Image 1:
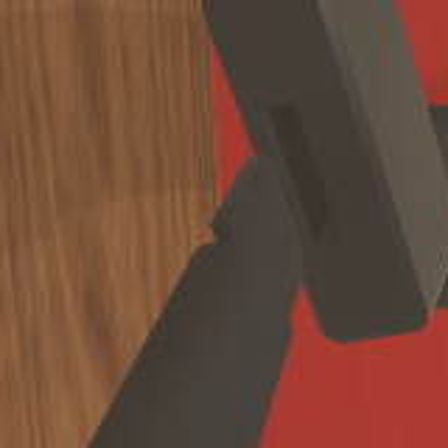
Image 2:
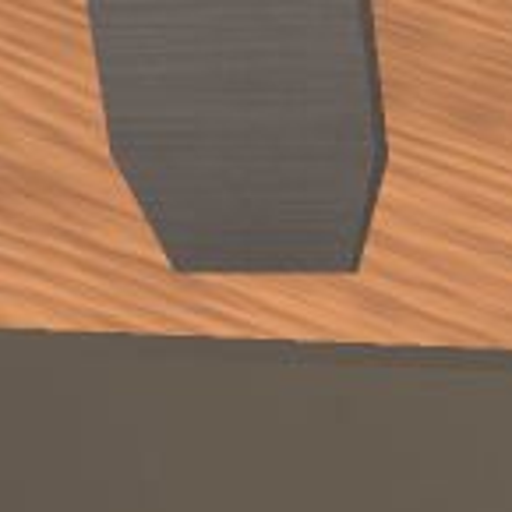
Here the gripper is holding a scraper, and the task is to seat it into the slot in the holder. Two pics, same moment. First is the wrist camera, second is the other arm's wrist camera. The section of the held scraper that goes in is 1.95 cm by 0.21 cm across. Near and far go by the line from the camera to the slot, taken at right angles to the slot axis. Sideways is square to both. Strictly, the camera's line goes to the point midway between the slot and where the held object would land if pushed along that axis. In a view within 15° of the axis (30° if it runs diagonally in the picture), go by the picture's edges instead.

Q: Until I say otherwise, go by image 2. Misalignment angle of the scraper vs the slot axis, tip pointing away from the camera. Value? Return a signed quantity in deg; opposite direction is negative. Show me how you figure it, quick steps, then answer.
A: Tip at [266, 273]
10 mm back along its center line: [246, 124]
If it were straight, that would be at [259, 128]
The difference has a component of 2.8 px nearer to the camera
At about 3.51 px/mm, that's 2.8 / 3.51 = 0.8 mm
Its rear end leans asin(0.8 / 10) = 5° that way, so its tip points further from the camera
=> 5
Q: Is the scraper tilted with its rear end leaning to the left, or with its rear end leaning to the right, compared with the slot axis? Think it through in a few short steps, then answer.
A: Tip at [266, 273]
10 mm back along its center line: [246, 124]
If it were straight, that would be at [259, 128]
The difference has a component of 13.4 px to the left
At about 15.76 px/mm, that's 13.4 / 15.76 = 0.9 mm
Its rear end leans asin(0.9 / 10) = 5° that way, so its tip points to the right
=> Left
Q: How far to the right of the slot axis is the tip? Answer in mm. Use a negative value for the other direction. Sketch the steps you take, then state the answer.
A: Tip at [266, 273], slot at [274, 360]
Gap along the axis ≈ 6.4 mm
Pushed straight in, it lands at [270, 364]
Its miss has a component of 3.6 px to the left
Scale that way ≈ 15.22 px/mm
Offset = 3.6 / 15.22 = 0.2 mm
=> -0.2
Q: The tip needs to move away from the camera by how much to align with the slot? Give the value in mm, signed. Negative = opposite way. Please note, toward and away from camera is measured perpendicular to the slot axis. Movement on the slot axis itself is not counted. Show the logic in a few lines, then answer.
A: Image 2: tip at [266, 273], slot at [274, 360]
Image 1: tip at [283, 201], slot at [303, 178]
Let g be the gap along the axis, d the offset away from image 2's camera, and s the offset to the right in image 2
s ≈ -0.2 mm
In image 2 it looks 6.1 mm out along the axis: 0.99 g - 0.11 d = 6.1
In image 1 it looks 4.9 mm out along the axis: 0.38 g + 0.92 d - 0.13 s = 4.9
Solving: g = 6.5 mm, d = 2.6 mm
=> -2.6
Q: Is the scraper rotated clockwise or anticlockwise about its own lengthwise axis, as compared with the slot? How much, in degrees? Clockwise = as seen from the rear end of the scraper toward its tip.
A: Clockwise, 2°
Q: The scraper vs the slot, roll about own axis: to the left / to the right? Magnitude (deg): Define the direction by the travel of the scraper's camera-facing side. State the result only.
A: Left, 2°
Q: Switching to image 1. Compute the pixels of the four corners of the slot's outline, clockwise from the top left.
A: [265, 111], [293, 106], [339, 241], [313, 245]
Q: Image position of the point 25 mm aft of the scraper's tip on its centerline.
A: [259, 258]
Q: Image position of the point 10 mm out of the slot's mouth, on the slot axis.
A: [288, 196]
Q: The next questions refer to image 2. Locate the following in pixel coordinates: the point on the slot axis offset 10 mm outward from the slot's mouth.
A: [267, 215]
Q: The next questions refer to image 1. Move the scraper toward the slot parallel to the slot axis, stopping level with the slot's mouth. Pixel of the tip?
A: [293, 189]
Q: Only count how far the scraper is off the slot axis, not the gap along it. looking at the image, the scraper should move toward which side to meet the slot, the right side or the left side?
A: the right side
